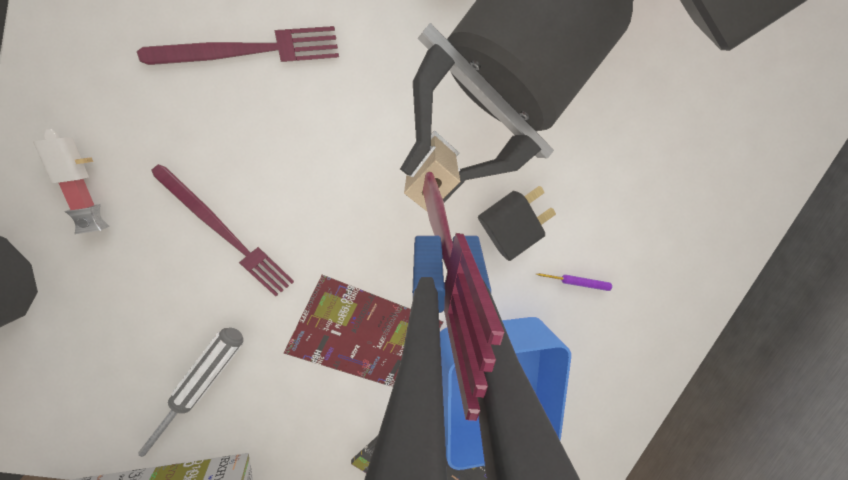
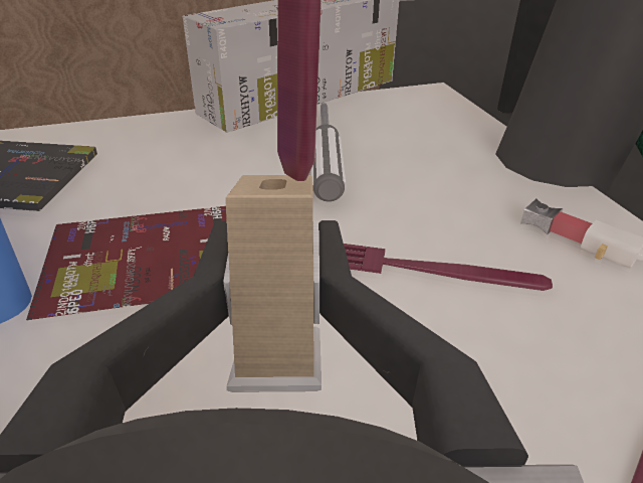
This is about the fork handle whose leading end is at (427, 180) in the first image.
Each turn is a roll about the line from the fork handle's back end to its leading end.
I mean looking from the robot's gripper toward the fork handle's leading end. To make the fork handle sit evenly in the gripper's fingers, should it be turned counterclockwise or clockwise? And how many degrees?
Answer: 10 deg counterclockwise

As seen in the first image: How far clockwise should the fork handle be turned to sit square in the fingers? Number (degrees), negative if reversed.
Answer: -10

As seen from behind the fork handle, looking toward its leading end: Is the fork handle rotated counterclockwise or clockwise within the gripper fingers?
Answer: clockwise

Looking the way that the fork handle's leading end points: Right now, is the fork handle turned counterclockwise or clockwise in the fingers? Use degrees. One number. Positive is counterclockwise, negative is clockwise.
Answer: -10
